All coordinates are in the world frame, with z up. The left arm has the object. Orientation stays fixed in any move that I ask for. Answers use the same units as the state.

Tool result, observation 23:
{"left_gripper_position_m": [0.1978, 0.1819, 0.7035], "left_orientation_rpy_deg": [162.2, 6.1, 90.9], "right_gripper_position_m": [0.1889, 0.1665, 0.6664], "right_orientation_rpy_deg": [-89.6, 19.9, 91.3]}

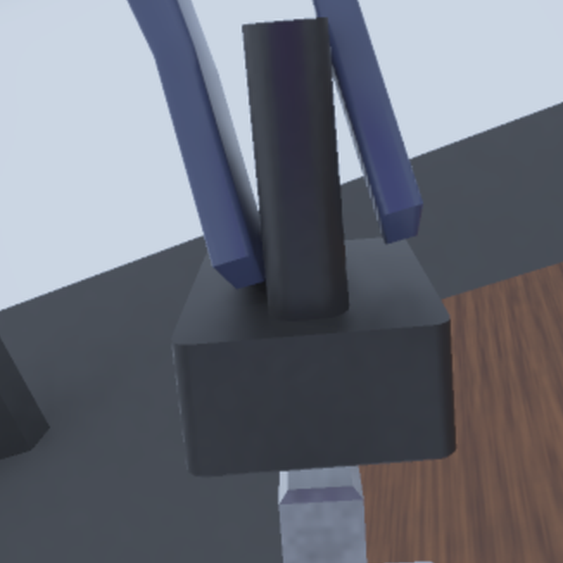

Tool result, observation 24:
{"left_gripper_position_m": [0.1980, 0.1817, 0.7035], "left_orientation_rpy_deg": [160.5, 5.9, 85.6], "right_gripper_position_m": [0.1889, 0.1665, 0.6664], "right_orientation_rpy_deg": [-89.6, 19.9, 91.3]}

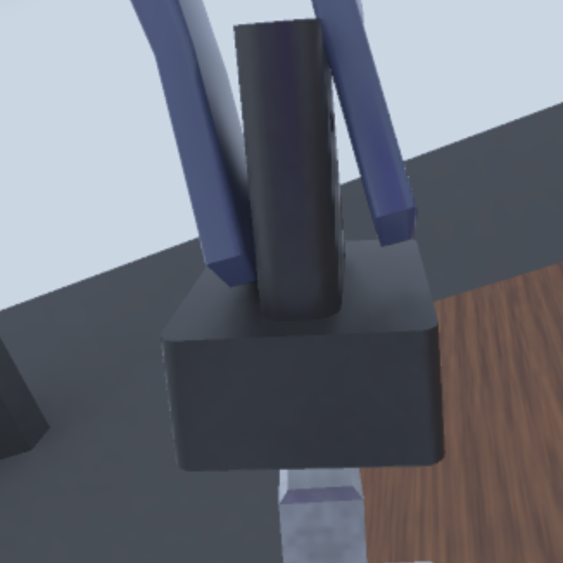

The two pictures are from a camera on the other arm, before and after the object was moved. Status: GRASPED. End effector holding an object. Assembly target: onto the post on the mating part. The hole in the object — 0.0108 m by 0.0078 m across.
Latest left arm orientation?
[160.5, 5.9, 85.6]
